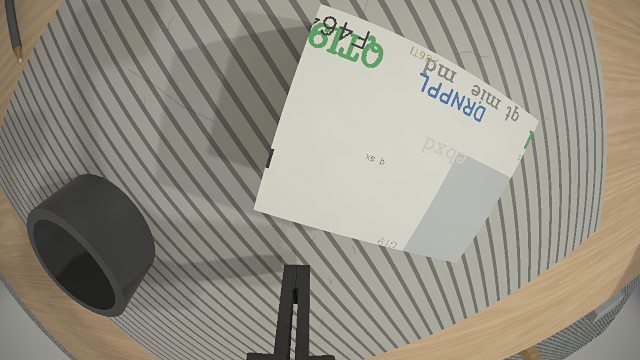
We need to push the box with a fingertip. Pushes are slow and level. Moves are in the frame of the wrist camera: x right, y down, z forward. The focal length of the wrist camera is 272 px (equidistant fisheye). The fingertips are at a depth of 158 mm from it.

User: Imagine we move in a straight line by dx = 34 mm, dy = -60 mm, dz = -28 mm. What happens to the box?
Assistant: It slides along with almost no turn.
